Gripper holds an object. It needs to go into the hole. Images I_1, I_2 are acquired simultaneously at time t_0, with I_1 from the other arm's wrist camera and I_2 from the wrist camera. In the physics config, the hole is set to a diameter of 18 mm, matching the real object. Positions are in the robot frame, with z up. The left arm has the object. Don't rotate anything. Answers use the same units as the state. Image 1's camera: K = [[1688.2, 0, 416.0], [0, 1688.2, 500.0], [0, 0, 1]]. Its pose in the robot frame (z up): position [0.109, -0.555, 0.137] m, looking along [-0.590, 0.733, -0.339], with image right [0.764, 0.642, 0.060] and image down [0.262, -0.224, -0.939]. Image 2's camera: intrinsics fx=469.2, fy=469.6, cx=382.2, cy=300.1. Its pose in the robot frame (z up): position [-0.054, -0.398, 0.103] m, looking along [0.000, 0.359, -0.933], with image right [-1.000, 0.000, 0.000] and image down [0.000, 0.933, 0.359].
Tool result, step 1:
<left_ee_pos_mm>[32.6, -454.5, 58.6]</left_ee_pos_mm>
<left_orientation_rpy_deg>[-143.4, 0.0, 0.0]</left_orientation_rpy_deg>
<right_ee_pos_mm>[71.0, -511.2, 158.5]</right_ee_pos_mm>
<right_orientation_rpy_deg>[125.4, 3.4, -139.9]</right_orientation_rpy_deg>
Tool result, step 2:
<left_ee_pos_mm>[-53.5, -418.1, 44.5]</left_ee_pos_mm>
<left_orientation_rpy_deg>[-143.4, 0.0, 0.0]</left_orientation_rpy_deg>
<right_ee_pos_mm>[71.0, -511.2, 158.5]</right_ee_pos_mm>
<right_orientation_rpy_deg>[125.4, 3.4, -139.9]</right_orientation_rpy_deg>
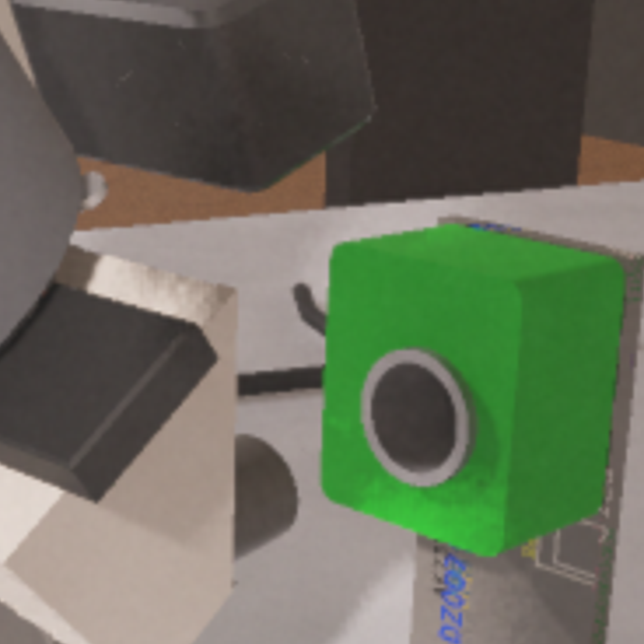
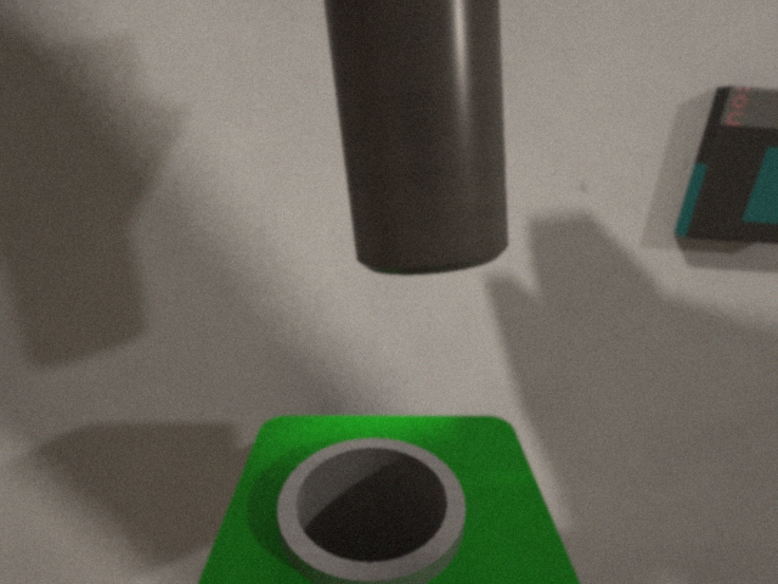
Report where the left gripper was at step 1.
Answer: [32.6, -454.5, 58.6]
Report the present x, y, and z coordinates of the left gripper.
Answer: [-53.5, -418.1, 44.5]
